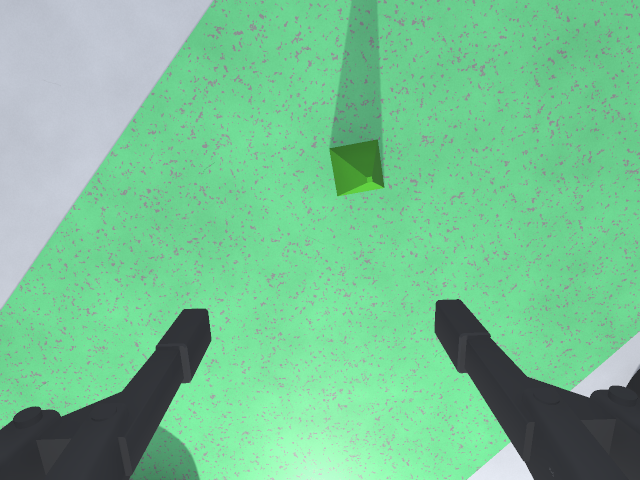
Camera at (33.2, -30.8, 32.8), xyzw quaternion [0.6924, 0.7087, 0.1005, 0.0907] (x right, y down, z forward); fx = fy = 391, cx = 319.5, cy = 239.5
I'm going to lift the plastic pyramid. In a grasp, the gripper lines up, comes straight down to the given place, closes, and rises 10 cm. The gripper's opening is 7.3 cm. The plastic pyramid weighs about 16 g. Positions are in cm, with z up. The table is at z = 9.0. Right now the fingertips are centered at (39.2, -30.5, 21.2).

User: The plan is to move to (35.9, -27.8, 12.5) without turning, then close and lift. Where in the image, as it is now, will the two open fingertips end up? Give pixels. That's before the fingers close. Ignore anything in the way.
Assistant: (301, 188) and (441, 183)

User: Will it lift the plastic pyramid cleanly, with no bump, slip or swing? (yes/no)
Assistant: yes
